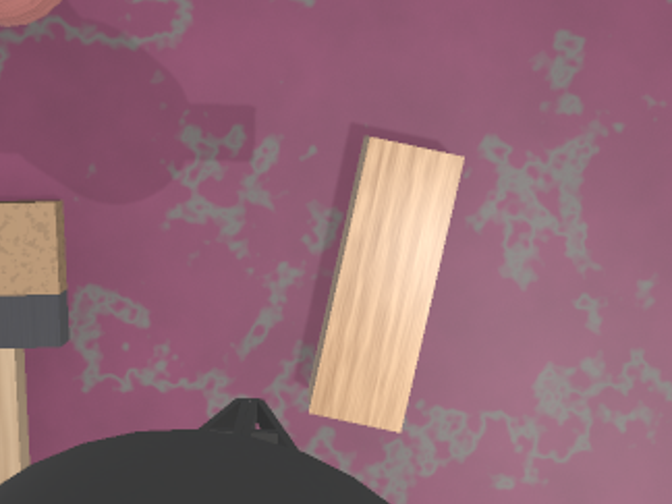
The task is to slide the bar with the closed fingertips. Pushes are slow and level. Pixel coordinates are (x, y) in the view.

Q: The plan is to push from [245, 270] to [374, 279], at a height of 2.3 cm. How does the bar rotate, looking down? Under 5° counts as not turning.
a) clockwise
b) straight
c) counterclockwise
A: b
